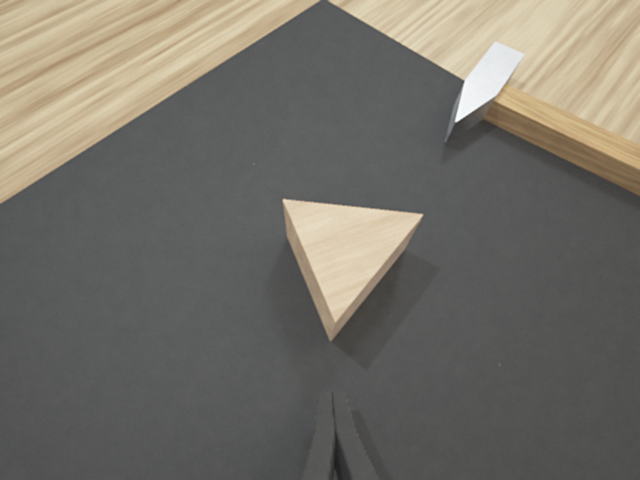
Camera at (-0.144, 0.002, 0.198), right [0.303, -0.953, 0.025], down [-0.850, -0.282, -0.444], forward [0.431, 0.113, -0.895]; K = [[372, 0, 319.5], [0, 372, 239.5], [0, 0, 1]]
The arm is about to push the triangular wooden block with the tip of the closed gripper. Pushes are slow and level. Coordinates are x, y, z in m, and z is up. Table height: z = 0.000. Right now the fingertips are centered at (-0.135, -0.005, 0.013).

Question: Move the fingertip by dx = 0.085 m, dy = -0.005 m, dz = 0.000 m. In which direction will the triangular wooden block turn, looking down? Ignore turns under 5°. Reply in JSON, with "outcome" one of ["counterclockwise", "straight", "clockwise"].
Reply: {"outcome": "counterclockwise"}

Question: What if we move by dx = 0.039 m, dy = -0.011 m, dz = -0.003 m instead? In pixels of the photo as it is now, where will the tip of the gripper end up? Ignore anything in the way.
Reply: (374, 337)

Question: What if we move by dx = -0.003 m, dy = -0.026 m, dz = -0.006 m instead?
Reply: (383, 436)

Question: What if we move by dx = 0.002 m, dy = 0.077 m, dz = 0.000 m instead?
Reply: (179, 352)

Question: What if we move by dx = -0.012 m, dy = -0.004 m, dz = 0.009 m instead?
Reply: (333, 442)

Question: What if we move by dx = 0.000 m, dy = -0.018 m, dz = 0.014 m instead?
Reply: (374, 423)

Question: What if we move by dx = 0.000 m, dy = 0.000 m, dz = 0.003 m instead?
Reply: (331, 409)
